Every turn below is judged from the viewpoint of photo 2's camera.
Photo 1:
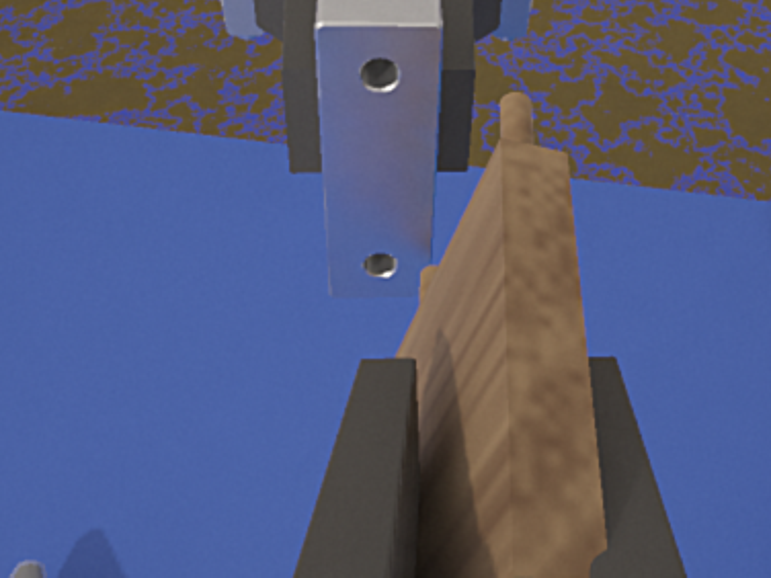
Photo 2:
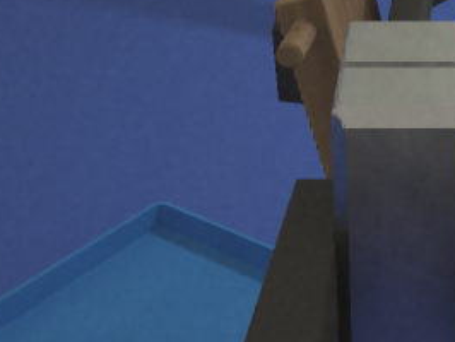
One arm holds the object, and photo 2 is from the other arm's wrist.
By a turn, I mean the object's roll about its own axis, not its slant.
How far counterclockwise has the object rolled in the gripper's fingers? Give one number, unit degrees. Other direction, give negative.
19
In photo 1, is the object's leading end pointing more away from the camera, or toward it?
Away
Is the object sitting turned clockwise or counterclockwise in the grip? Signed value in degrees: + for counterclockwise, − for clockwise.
19
